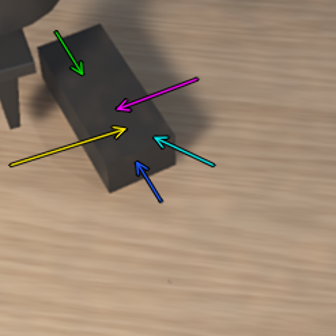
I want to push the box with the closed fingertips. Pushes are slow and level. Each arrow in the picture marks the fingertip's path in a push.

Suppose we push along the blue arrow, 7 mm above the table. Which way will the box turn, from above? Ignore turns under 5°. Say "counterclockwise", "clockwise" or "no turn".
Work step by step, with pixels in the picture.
The push goes from [160, 201] to [137, 162].
In the picture, it goes mostly up.
The center of mass is at [104, 104]. Projected to the push's height, it's at [105, 110].
The push's line passes through the center of mass.
Pushing up, through the center of mass, slides it with almost no turn.
Answer: no turn
